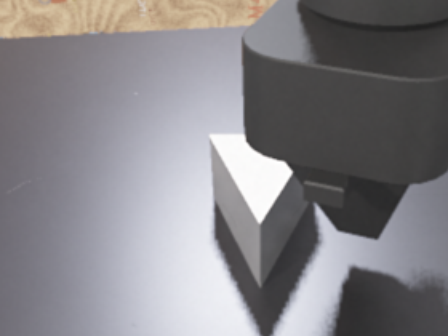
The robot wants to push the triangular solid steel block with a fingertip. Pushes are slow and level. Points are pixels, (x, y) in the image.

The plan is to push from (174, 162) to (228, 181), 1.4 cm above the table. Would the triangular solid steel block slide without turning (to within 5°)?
No.
